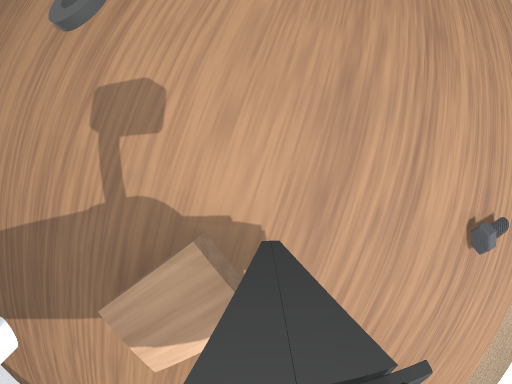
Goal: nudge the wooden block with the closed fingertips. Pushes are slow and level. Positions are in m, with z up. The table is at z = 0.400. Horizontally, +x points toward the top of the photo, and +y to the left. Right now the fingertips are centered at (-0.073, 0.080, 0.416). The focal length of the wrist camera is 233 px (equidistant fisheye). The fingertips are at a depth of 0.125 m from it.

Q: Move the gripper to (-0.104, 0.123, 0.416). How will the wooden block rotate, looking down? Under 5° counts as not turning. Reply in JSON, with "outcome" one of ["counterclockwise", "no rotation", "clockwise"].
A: {"outcome": "no rotation"}
